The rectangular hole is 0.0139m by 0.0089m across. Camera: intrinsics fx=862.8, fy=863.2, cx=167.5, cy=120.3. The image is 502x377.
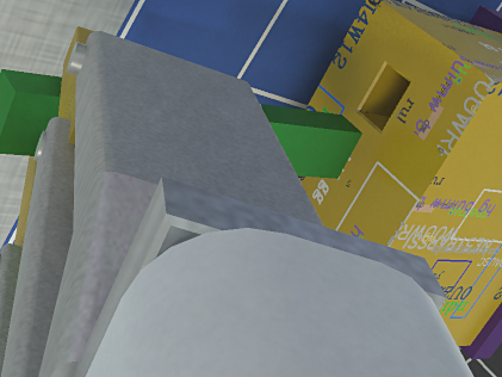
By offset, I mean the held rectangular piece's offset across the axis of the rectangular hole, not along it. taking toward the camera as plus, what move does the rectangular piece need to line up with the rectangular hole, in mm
+2.1 mm

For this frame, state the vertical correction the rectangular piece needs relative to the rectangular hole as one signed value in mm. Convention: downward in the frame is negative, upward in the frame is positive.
+13.7 mm

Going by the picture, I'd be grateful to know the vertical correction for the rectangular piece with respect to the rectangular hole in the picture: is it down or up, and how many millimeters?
Up, 13.7 mm

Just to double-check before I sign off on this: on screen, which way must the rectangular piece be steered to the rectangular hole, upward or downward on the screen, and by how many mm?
Upward, 13.7 mm

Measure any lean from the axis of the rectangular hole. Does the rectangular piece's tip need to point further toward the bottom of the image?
Yes

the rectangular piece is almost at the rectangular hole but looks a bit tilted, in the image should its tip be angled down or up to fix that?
its tip should be angled down.

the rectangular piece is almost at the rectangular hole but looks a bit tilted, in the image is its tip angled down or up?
its tip is angled up.
